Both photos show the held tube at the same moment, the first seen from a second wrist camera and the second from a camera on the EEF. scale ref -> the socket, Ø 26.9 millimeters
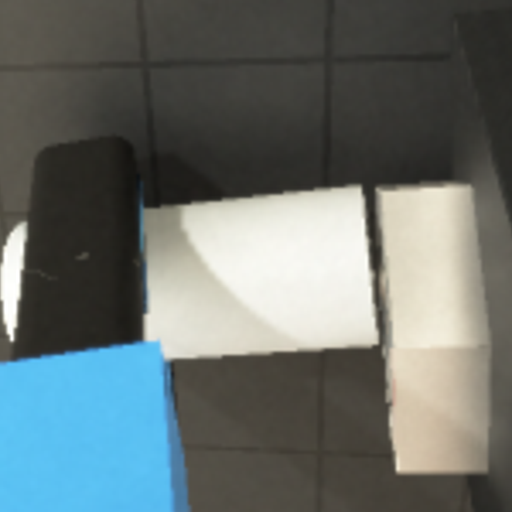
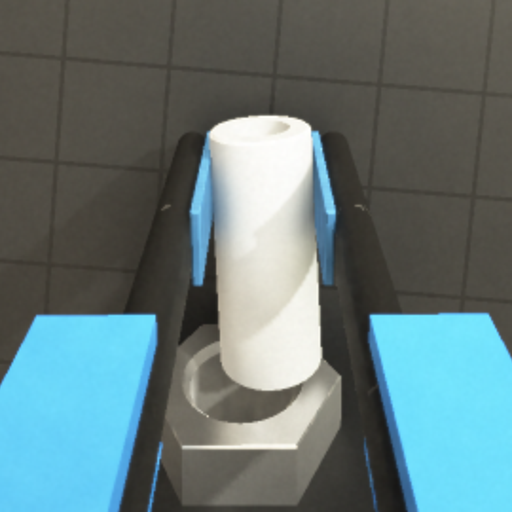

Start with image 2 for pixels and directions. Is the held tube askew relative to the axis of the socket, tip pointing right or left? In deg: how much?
3 degrees right

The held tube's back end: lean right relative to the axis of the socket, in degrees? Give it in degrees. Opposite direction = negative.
-3

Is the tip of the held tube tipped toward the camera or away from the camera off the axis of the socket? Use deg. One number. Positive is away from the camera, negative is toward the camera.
0

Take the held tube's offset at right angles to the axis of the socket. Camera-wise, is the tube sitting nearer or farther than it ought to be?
farther

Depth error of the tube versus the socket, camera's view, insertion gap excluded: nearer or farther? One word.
farther

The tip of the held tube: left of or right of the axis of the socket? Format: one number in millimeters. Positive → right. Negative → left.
7.4

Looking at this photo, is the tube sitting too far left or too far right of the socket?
It's sitting too far right.
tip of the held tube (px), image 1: (370, 264)
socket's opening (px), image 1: (384, 320)
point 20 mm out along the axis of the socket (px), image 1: (263, 325)
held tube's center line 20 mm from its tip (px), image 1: (250, 275)
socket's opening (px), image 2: (242, 375)
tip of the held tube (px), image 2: (271, 353)
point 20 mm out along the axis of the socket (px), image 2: (242, 299)
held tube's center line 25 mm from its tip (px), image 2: (266, 261)
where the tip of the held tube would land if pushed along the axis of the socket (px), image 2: (271, 360)
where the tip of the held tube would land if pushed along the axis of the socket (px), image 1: (381, 264)

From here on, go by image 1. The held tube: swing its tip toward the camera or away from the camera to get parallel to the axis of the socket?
away

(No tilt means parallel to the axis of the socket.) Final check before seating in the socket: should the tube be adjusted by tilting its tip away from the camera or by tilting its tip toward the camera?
It should be adjusted by tilting its tip 2° away from the camera.
